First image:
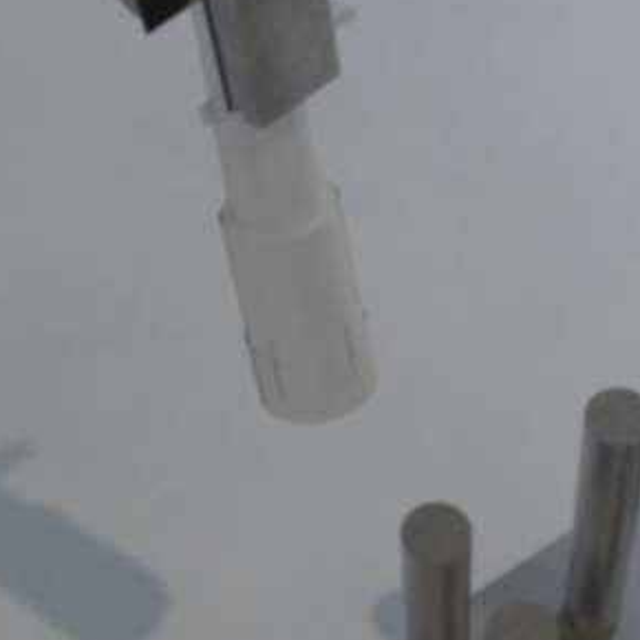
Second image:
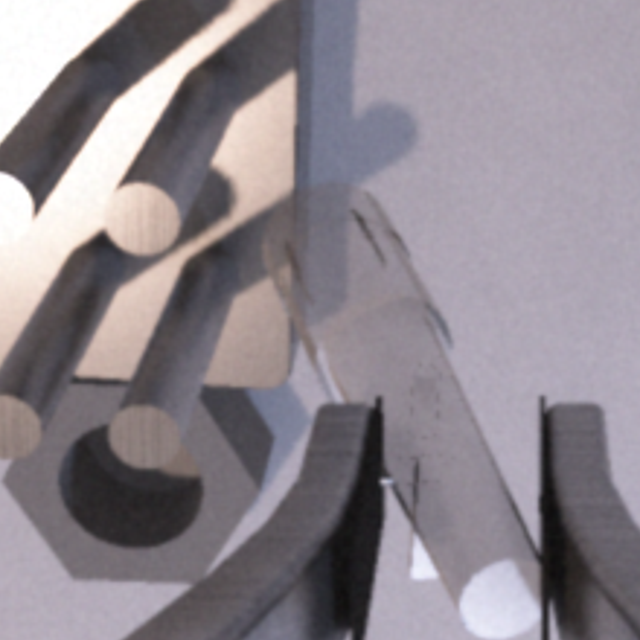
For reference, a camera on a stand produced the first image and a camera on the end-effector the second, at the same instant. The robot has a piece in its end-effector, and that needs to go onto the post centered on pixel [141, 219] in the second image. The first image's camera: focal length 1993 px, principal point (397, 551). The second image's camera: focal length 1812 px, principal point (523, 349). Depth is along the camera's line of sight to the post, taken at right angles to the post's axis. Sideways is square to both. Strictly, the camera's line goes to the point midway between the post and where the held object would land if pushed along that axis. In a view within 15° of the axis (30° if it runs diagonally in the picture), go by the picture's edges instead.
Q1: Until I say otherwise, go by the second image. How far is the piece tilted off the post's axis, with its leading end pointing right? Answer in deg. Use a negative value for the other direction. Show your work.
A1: Leading end at (327, 241)
50 mm back along its center line: (435, 456)
If it were straight, that would be at (277, 427)
The difference has a component of 159.3 px right
At about 10.01 px/mm, that's 159.3 / 10.01 = 15.9 mm
Its rear end leans asin(15.9 / 50) = 19° that way, so its leading end points left
Answer: -19

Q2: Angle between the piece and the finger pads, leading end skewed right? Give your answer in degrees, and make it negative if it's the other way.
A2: -18

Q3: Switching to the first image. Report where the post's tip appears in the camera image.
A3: (436, 532)

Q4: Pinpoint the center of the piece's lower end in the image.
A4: (319, 386)

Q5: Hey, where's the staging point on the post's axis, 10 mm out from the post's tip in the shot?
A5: (436, 494)

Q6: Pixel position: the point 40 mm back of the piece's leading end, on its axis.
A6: (262, 129)

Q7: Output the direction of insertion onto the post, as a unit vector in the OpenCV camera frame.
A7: [0.02, 0.49, 0.87]

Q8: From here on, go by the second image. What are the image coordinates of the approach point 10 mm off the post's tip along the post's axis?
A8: (126, 248)

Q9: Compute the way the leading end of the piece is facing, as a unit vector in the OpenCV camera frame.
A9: [-0.31, -0.48, 0.82]

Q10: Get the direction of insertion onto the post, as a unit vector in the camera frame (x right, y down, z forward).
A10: [0.00, -0.42, 0.91]

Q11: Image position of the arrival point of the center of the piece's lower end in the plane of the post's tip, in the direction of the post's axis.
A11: (333, 219)

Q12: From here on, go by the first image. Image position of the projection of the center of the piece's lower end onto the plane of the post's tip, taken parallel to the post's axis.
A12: (322, 417)
